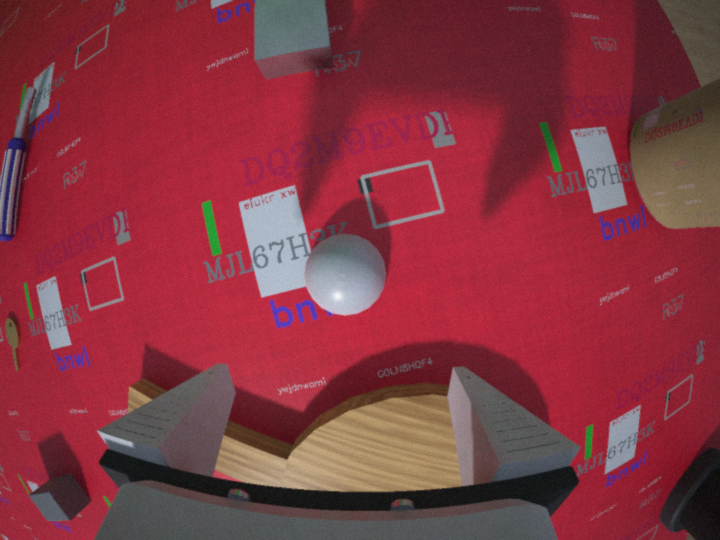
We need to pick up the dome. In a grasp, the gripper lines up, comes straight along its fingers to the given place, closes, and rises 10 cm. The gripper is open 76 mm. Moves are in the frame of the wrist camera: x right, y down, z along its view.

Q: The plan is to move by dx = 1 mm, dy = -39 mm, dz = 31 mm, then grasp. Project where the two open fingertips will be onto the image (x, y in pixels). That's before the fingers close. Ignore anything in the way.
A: (256, 270) and (434, 268)

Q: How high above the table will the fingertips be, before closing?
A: 10 mm

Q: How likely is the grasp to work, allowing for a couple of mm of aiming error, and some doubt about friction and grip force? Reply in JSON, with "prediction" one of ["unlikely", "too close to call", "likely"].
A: {"prediction": "too close to call"}
